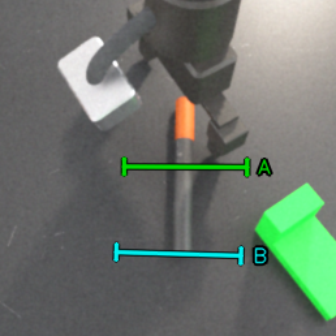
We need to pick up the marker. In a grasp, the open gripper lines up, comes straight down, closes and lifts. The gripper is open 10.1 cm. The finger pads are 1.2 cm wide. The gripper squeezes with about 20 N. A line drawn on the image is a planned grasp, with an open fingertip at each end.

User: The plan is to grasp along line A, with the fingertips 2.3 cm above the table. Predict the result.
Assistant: The fingers miss it, and close on air.
